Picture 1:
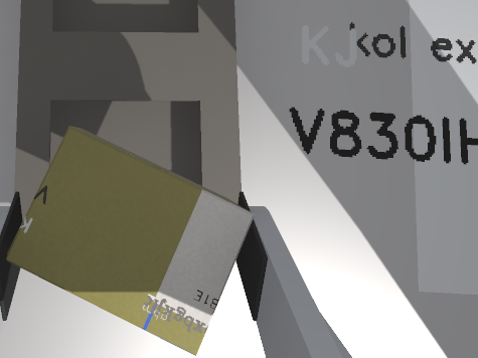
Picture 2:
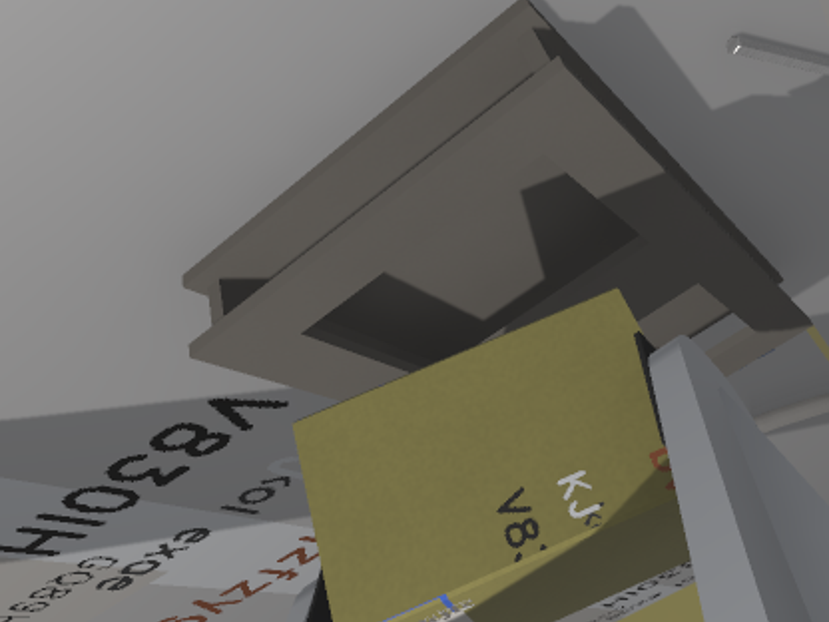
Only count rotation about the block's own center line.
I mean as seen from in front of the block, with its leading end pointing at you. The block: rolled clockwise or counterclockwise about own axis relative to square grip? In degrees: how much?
25.2° counterclockwise
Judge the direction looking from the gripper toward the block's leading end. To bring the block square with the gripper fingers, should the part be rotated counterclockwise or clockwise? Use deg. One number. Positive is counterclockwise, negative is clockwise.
+25.2
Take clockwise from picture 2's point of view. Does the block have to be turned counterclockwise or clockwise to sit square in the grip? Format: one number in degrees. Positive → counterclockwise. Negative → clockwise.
+25.2
